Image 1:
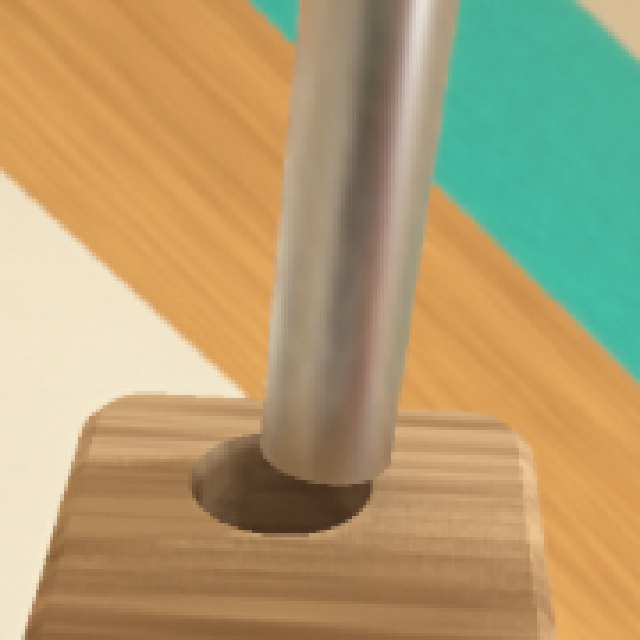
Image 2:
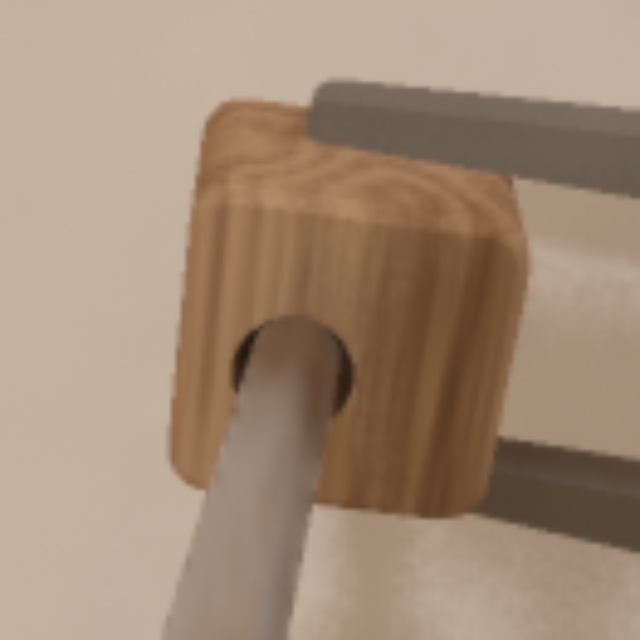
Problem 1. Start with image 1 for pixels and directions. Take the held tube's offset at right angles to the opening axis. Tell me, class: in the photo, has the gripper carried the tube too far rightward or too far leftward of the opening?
It has carried it too far rightward.
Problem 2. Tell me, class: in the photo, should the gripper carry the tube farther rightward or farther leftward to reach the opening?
It should carry it farther leftward.
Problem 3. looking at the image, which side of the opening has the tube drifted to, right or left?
right
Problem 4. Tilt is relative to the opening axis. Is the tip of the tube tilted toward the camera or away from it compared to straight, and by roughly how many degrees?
Toward the camera, 4°
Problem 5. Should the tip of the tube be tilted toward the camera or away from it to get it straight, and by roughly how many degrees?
Away from the camera, 4°
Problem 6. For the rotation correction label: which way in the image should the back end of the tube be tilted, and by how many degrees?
Left, 4°
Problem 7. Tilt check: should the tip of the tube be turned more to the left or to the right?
right
